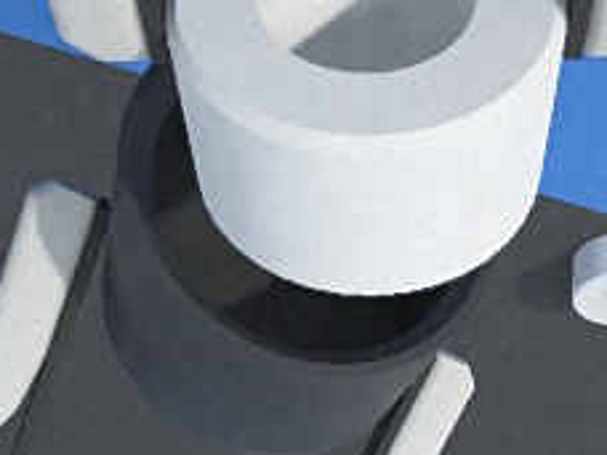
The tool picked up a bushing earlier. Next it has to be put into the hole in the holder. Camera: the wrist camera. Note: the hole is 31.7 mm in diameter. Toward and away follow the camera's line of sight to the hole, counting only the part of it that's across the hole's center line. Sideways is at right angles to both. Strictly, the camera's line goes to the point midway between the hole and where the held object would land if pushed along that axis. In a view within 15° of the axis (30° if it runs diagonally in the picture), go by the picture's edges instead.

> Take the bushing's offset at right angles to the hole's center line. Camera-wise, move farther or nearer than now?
Farther

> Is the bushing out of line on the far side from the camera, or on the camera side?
On the camera side, 1.0 mm.

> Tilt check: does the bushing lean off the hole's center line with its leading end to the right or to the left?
right

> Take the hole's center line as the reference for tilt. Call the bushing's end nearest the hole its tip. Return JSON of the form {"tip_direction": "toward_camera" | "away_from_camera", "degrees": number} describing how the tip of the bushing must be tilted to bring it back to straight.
{"tip_direction": "away_from_camera", "degrees": 6}

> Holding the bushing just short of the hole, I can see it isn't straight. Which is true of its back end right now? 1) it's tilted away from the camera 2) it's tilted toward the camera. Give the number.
1
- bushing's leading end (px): (369, 157)
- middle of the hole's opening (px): (318, 190)
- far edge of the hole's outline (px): (377, 69)
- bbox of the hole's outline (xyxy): [153, 42, 467, 344]
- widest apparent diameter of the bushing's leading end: 342 px
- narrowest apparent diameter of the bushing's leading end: 257 px
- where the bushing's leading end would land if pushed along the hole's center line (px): (340, 213)
